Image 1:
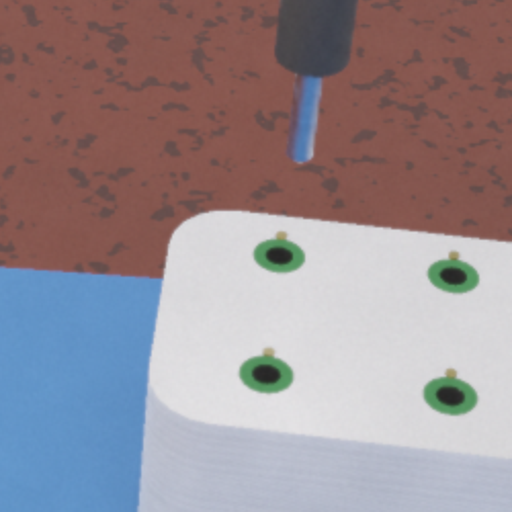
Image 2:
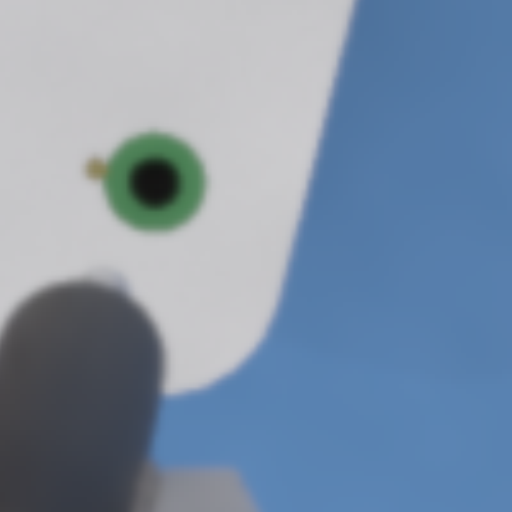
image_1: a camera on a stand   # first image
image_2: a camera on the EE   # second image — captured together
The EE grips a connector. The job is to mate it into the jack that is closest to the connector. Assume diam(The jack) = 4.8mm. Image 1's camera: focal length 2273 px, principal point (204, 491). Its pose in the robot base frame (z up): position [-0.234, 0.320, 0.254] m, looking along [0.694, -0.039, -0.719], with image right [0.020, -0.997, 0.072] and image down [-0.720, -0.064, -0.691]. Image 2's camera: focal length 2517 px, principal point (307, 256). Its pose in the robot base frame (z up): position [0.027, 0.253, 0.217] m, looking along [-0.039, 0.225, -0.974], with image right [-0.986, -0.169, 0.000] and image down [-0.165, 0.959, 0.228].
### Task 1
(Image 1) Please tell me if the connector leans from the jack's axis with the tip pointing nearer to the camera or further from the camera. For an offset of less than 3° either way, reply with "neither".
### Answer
neither
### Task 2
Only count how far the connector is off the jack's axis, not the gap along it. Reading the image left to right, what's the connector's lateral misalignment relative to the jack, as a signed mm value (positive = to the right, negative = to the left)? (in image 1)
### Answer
+0.7 mm
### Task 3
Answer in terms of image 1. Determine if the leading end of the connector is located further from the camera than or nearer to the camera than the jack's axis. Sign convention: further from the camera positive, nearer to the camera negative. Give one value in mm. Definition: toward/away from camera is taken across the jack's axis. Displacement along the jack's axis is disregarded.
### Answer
+1.2
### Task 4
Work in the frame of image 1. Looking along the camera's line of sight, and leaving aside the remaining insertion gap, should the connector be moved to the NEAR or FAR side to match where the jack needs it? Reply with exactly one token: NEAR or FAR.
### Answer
NEAR
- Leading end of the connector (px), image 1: (299, 156)
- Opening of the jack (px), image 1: (266, 374)
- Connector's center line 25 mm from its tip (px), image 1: (317, 13)
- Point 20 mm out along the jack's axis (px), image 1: (278, 279)
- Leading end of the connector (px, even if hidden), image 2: (103, 292)
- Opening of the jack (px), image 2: (154, 182)
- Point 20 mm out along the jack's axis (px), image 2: (139, 234)
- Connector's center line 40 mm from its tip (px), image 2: (44, 474)
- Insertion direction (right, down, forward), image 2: [0.00, -0.23, 0.97]
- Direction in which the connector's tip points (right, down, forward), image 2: [0.00, -0.23, 0.97]
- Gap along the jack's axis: 42.9 mm
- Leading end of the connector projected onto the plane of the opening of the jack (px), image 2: (143, 170)
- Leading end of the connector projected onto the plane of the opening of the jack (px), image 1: (271, 369)
